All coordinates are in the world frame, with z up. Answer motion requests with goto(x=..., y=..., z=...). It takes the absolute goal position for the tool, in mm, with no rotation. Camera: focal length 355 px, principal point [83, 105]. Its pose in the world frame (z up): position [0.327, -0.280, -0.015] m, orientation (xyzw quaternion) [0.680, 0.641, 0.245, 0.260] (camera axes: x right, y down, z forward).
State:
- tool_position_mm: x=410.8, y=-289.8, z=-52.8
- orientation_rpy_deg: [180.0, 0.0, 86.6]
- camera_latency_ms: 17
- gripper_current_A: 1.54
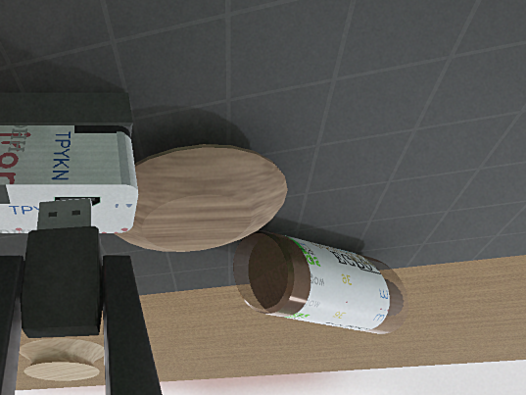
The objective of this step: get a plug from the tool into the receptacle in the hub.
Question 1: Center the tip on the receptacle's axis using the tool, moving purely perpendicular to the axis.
goto(x=424.8, y=-287.9, z=-52.8)
